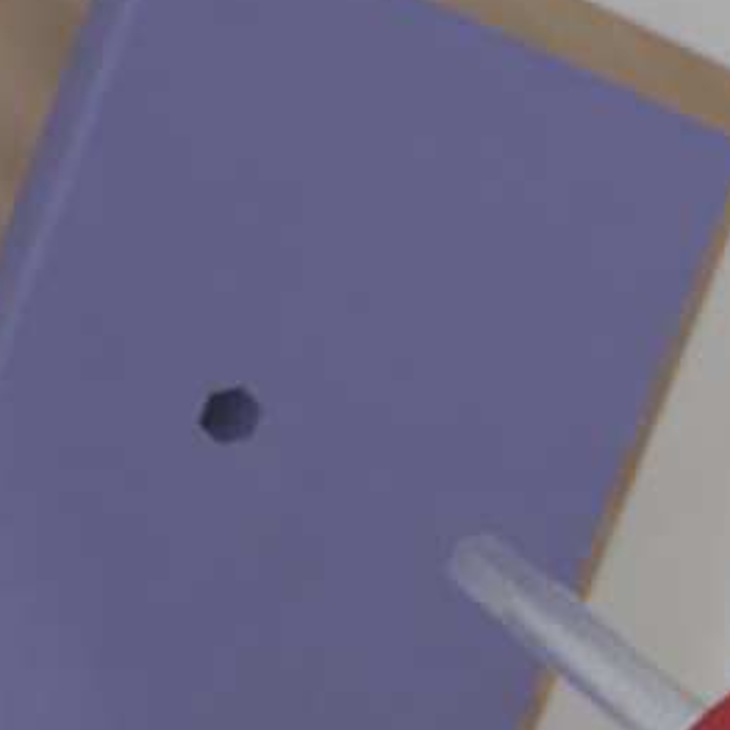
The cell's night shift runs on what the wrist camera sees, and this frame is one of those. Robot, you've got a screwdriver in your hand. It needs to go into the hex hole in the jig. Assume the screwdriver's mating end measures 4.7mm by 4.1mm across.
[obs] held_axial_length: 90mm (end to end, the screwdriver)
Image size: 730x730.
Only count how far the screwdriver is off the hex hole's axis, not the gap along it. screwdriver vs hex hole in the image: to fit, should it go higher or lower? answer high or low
high
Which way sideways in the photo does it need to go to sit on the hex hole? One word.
left
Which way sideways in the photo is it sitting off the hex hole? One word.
right
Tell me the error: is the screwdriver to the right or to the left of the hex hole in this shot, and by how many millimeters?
To the right, 6.5 millimeters
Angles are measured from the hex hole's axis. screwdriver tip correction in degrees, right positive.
-2
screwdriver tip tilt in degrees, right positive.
2
